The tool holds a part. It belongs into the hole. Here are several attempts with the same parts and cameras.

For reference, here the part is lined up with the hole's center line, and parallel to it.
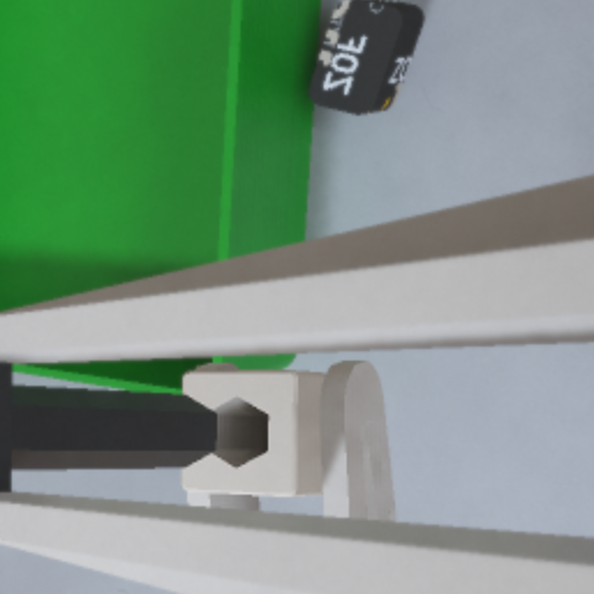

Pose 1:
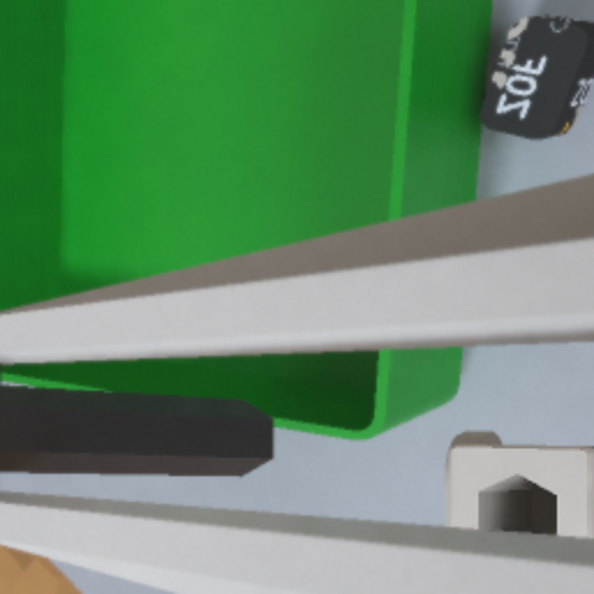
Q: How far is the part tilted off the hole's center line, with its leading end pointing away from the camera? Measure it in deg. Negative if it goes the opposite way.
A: -7
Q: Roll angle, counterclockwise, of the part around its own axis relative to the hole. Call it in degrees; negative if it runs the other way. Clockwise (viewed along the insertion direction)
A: 0
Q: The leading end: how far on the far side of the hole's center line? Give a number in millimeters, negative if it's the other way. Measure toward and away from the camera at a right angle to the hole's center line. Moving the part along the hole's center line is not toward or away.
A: 19.9
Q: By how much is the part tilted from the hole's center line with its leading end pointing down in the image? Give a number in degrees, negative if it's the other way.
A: 1
